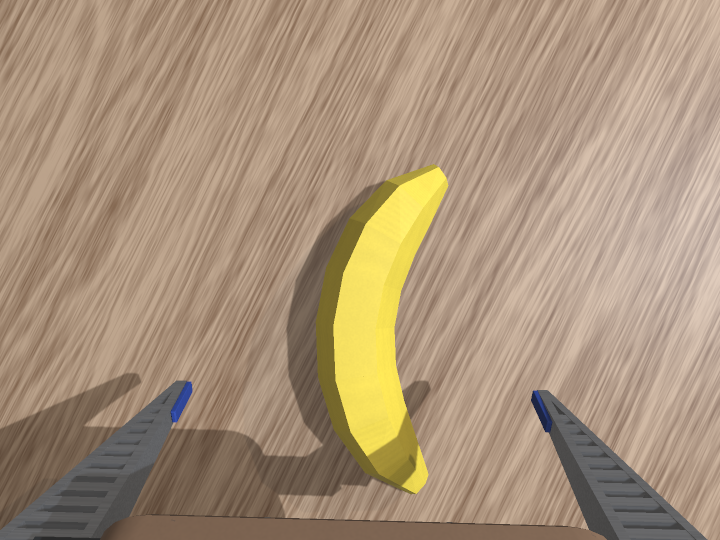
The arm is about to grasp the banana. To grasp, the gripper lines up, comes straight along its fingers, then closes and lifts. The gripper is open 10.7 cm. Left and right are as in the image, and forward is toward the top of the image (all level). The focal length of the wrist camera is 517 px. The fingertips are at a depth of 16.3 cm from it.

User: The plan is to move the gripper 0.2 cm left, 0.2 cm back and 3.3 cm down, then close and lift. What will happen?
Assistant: It's held firmly, and lifts cleanly.

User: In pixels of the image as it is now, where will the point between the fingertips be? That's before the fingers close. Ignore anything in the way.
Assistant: (357, 378)

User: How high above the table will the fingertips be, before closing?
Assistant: 0.8 cm
